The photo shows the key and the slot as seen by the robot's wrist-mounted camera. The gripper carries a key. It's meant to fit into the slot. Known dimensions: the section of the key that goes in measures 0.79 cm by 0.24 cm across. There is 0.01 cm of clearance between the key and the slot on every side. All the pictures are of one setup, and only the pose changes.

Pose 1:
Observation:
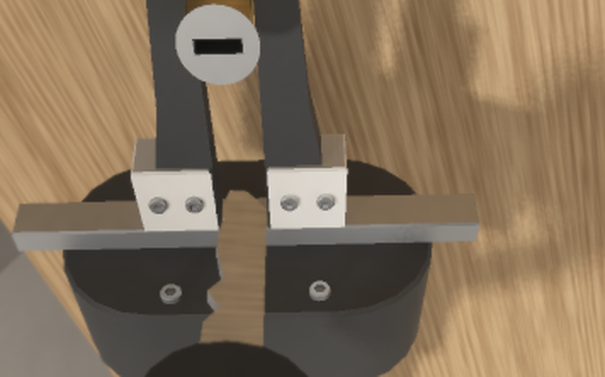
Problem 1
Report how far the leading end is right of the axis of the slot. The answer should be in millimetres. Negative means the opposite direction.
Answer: 4
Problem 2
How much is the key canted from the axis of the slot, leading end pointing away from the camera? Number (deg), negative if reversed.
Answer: -4
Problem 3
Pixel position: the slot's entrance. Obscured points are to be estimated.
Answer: (218, 46)
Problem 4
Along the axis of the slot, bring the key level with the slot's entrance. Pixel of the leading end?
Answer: (244, 39)

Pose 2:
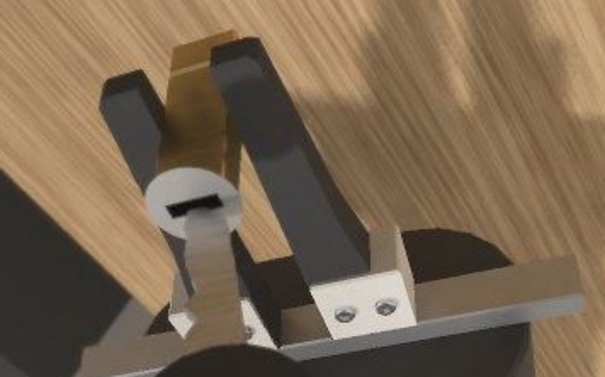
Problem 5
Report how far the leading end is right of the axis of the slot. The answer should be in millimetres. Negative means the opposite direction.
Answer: 1
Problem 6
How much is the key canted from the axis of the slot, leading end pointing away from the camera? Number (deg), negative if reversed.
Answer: 4
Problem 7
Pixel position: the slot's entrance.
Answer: (194, 206)
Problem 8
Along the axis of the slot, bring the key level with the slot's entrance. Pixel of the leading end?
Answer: (198, 213)
